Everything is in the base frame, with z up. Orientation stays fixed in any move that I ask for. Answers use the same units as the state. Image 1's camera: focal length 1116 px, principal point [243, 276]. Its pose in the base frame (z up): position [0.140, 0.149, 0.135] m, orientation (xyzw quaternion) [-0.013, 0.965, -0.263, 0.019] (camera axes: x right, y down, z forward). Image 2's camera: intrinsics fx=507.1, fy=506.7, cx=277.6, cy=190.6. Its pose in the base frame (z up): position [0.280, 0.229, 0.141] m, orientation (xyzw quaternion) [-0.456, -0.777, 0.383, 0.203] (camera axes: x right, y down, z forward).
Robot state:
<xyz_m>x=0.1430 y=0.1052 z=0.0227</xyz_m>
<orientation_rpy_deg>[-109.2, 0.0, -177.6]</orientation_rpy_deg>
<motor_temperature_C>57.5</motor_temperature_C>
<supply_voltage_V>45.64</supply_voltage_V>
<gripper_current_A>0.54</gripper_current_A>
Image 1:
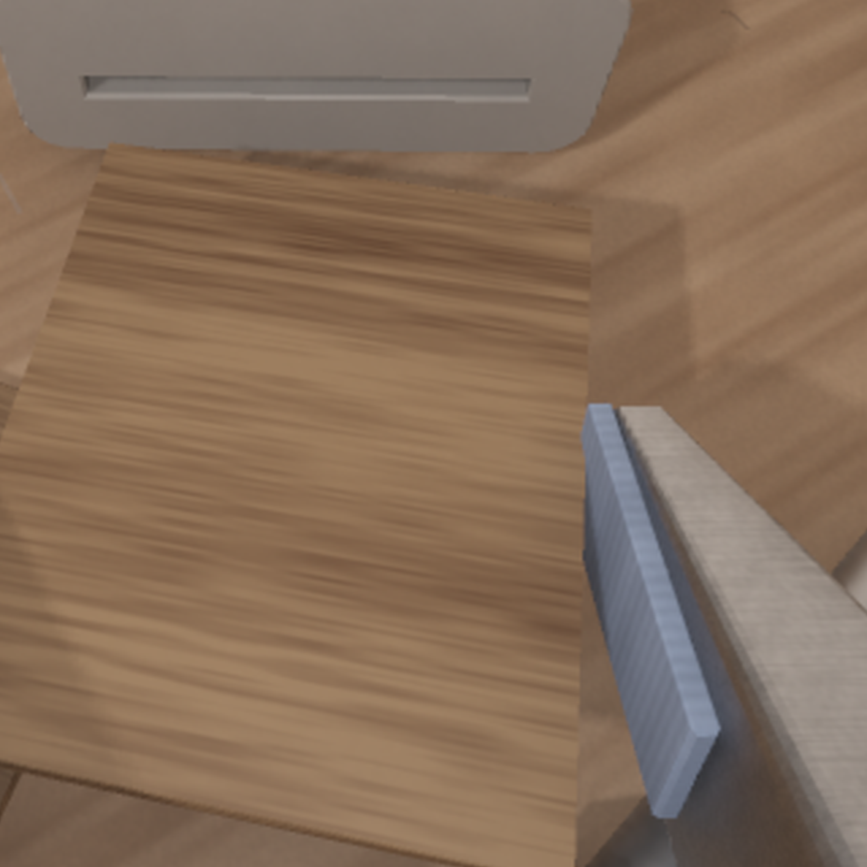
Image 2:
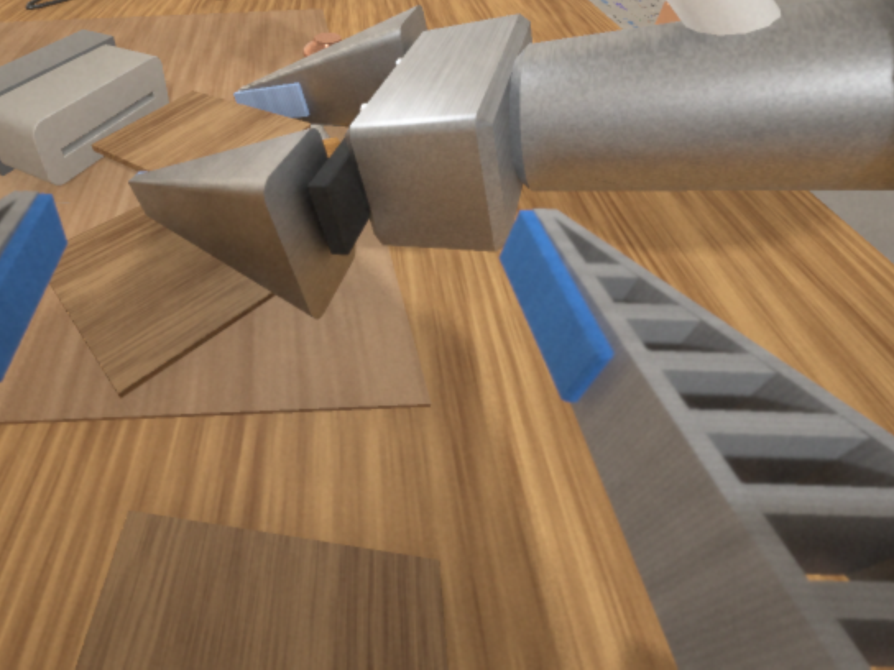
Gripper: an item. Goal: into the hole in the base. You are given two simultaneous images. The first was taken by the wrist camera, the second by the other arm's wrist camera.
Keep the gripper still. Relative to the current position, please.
x=0.0000 y=0.0000 z=0.0000
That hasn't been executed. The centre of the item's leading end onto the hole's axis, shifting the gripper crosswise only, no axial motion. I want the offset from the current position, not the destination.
x=0.0048 y=0.0000 z=-0.0041
